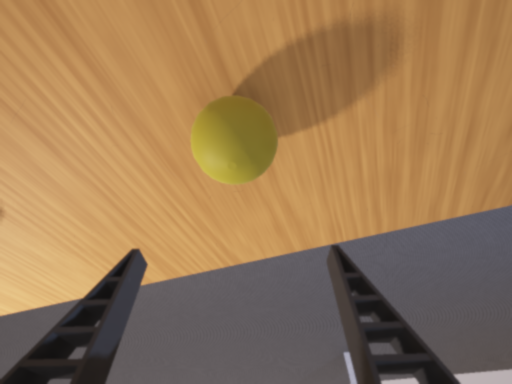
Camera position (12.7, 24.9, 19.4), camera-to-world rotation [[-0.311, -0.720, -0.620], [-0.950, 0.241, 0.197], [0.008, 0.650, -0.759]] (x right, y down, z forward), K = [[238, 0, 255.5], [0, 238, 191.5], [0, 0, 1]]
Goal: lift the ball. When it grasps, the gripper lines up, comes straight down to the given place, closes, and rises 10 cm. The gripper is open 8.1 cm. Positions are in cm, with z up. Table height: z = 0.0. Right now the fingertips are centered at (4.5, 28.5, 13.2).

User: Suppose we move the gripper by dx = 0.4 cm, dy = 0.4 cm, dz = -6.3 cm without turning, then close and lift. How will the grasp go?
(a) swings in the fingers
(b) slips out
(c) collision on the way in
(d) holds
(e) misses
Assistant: e
